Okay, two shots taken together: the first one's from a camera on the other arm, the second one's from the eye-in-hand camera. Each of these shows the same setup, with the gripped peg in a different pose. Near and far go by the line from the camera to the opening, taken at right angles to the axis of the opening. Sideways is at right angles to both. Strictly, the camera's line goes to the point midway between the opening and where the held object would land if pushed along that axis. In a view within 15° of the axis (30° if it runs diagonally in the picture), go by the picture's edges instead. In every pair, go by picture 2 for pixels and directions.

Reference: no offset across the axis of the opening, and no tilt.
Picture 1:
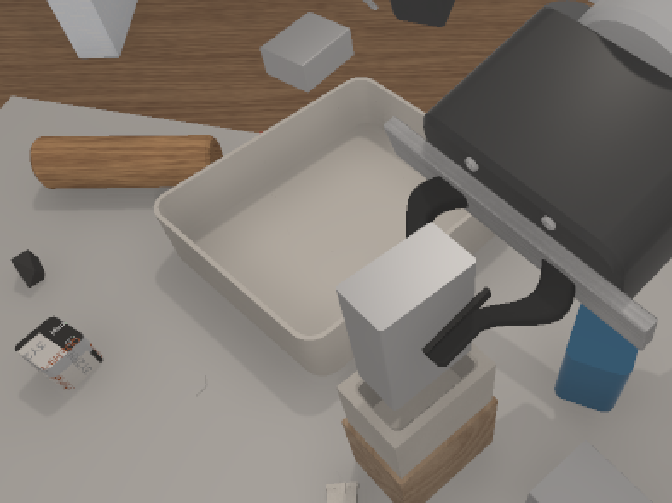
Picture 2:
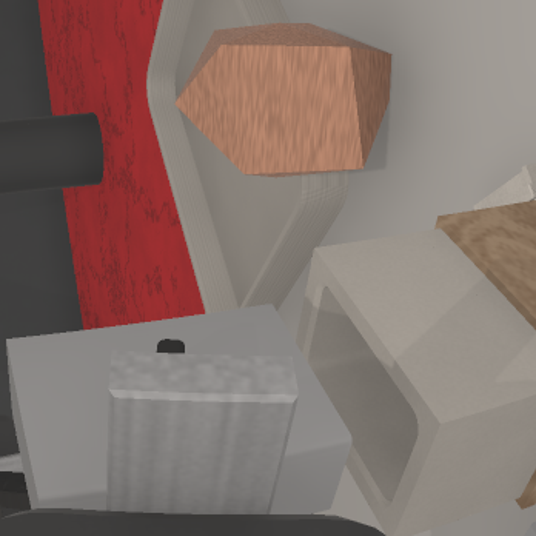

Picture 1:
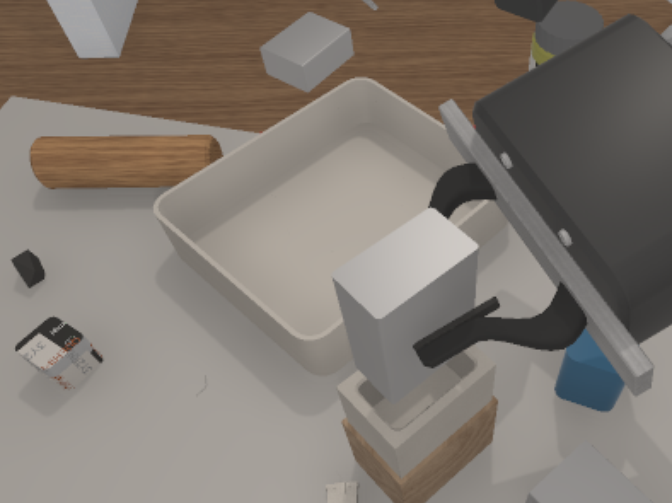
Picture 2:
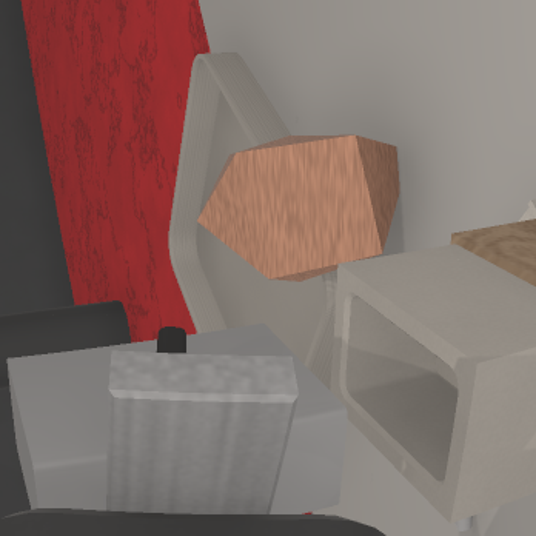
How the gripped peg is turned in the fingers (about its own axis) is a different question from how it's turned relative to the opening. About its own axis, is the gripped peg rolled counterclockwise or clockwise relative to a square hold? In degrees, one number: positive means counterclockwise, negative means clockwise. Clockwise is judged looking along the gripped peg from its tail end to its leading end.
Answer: 16

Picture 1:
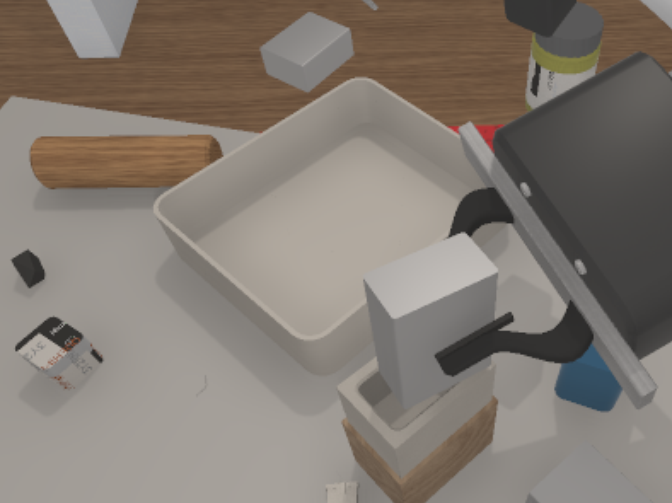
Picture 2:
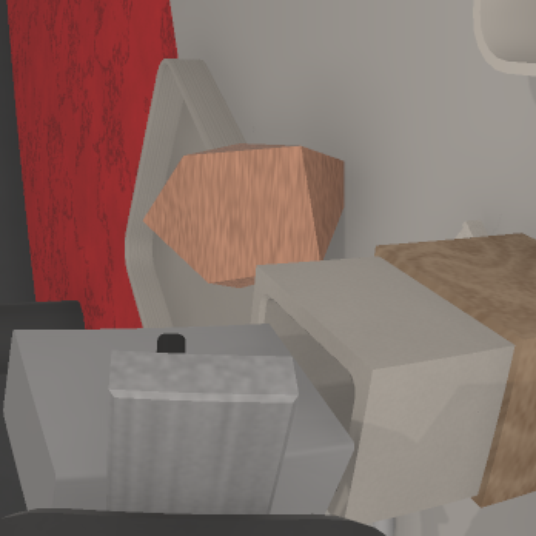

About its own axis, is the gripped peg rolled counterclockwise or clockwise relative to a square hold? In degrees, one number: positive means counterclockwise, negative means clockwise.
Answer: 4

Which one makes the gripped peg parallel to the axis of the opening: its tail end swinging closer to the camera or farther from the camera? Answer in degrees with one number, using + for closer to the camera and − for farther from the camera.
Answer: -5

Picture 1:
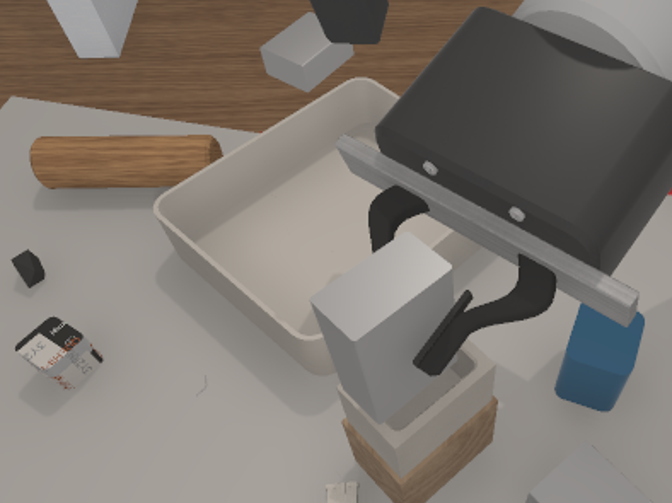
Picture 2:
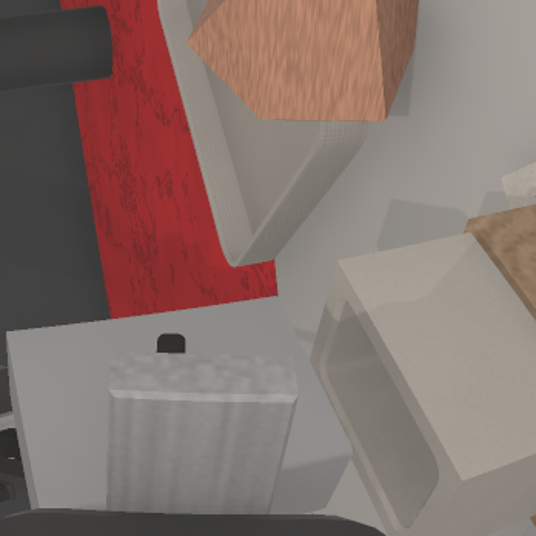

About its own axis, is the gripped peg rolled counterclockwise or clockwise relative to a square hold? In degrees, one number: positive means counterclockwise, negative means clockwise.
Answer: -8

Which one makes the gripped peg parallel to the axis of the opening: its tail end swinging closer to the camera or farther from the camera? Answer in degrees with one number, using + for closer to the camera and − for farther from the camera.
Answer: -2
